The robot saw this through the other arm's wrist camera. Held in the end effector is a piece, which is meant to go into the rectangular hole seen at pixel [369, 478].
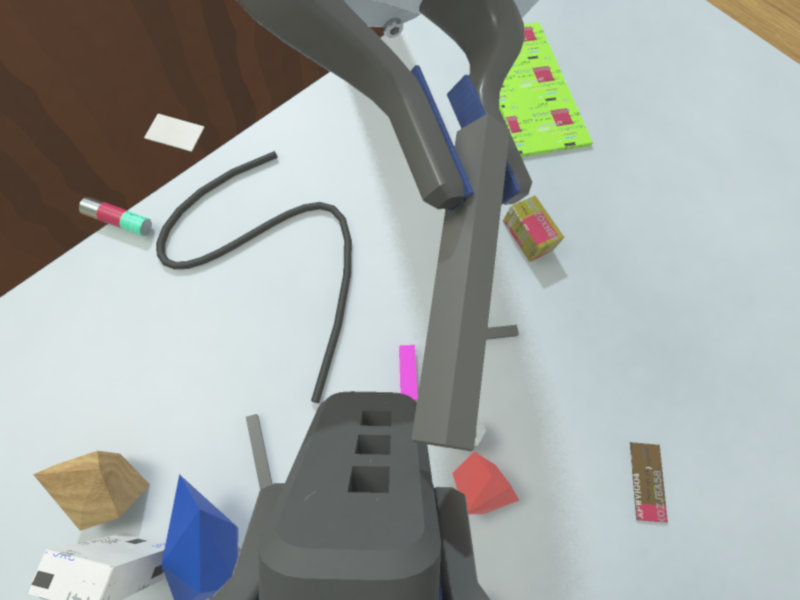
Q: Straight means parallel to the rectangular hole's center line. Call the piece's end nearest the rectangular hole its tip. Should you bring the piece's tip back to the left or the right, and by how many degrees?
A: The right, 7°
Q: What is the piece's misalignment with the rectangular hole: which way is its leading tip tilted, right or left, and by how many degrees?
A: Left, 7 degrees
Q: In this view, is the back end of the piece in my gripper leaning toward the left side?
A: No
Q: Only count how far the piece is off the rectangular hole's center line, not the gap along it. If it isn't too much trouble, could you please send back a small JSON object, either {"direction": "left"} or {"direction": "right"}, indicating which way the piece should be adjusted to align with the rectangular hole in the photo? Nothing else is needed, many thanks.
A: {"direction": "left"}
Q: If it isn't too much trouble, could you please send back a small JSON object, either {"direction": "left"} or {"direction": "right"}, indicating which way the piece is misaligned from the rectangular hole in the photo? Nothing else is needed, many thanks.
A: {"direction": "right"}
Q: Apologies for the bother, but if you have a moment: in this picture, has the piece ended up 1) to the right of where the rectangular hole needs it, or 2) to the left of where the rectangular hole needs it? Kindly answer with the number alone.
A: 1
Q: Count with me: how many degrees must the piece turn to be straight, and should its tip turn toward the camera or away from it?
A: 25 degrees, away from the camera.
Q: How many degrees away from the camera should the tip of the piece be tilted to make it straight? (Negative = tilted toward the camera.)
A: 25°
